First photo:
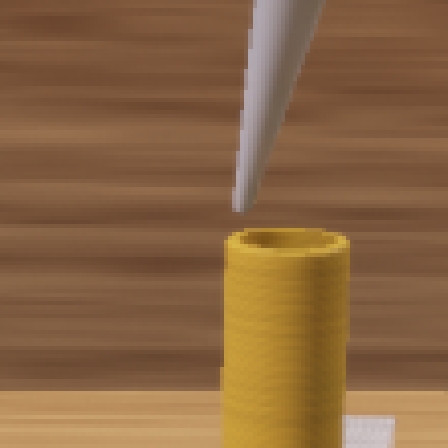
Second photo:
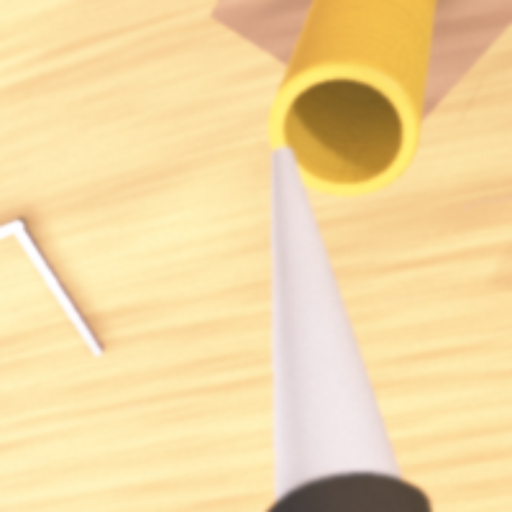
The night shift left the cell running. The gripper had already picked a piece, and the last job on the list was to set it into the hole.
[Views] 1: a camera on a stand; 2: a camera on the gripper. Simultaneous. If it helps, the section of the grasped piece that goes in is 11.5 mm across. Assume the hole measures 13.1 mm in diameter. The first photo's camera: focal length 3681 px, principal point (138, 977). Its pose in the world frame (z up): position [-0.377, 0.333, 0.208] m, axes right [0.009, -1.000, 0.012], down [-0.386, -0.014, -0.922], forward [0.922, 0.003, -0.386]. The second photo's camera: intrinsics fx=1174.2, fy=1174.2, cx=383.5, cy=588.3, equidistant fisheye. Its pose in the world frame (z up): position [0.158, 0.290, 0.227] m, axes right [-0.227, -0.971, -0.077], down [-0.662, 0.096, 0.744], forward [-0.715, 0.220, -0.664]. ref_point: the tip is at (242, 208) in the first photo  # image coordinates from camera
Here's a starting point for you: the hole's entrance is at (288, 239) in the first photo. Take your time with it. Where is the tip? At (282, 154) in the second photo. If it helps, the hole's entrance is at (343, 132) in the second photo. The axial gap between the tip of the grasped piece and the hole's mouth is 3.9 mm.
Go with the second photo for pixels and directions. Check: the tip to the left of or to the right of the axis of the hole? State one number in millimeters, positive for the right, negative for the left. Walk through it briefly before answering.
Tip at (282, 154), hole at (343, 132)
Gap along the axis ≈ 3.9 mm
Pushed straight in, it lands at (287, 138)
Its miss has a component of 51.6 px to the left
Scale that way ≈ 9.23 px/mm
Offset = 51.6 / 9.23 = 5.6 mm
=> -5.6
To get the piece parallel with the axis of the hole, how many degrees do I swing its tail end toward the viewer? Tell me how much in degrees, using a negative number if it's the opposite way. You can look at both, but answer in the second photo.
13
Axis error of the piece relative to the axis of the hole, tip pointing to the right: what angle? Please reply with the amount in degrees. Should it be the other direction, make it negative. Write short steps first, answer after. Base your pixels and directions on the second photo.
Tip at (282, 154)
30 mm back along its center line: (320, 379)
If it were straight, that would be at (231, 313)
The difference has a component of 104.0 px to the right
At about 11.29 px/mm, that's 104.0 / 11.29 = 9.2 mm
Its tail end leans asin(9.2 / 30) = 18° that way, so its tip points to the left
=> -18
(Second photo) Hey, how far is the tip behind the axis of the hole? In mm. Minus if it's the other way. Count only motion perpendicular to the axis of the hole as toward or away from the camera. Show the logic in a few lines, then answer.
The second photo: tip at (282, 154), hole at (343, 132)
The first photo: tip at (242, 208), hole at (288, 239)
Let g be the gap along the axis, d the offset away from the second photo's camera, and s the offset to the right in the second photo
s ≈ -5.6 mm
In the second photo it looks 3.8 mm out along the axis: 0.45 g + 0.89 d + 0.04 s = 3.8
In the first photo it looks 3.9 mm out along the axis: 0.98 g - 0.18 d - 0.09 s = 3.9
Solving: g = 3.9 mm, d = 2.5 mm
=> 2.5
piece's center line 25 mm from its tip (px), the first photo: (280, 37)
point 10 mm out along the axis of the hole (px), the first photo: (290, 163)
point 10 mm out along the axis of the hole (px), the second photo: (332, 175)
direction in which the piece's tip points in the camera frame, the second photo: [-0.17, -0.89, 0.42]
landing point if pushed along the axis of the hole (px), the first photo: (241, 238)
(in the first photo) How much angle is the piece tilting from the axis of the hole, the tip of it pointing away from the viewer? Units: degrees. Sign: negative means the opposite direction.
19
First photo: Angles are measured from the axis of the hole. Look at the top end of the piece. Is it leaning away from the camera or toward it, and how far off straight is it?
Toward the camera, 19 degrees
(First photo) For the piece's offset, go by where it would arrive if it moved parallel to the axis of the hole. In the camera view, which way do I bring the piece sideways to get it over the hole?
To the right
